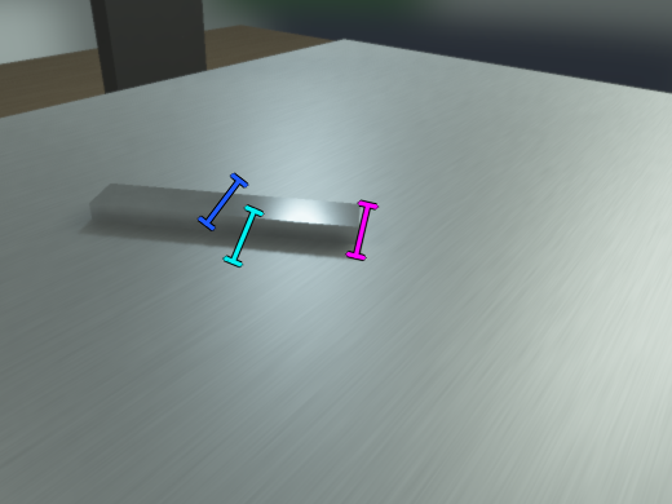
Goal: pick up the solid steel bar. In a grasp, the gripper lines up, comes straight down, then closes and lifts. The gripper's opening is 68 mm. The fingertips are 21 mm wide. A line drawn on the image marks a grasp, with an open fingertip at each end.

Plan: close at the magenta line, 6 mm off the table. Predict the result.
It swings in the fingers, since they grip too far from its center of mass.
